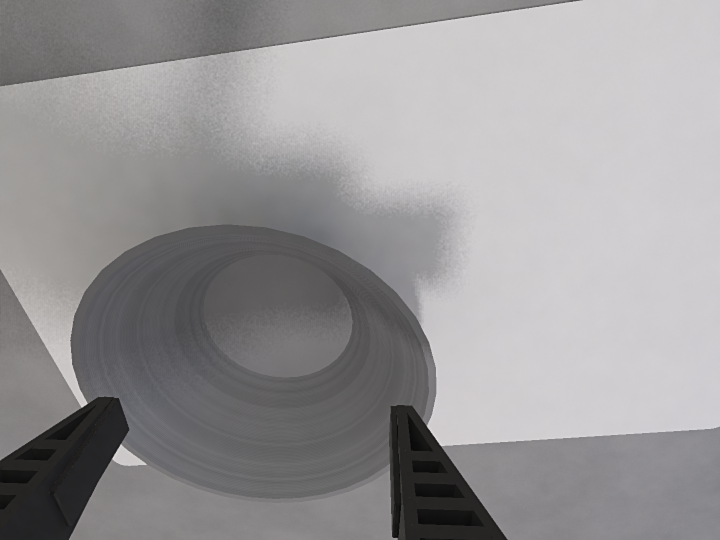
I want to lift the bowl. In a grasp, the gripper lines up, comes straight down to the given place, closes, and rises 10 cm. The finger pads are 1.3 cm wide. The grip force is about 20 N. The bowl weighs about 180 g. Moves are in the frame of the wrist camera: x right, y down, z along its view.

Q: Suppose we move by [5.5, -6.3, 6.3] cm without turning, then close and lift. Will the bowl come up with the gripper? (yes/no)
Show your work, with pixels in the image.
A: Open fingertips: [327, 220] and [508, 224]
Their height above the table: 3.2 cm
Way in: a finger hits the bowl at [320, 243].
Answer: no

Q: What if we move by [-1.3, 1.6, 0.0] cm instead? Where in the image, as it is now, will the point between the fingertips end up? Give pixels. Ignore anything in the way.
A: [212, 471]

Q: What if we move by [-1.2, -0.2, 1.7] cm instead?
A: [231, 394]

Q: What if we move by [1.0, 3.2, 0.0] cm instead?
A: [291, 527]

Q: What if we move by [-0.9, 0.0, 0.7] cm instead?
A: [233, 409]

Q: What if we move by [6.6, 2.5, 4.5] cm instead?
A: [452, 444]

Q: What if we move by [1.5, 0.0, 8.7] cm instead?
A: [328, 358]

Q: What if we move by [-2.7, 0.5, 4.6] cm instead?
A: [214, 392]

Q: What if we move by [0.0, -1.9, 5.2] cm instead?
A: [285, 329]
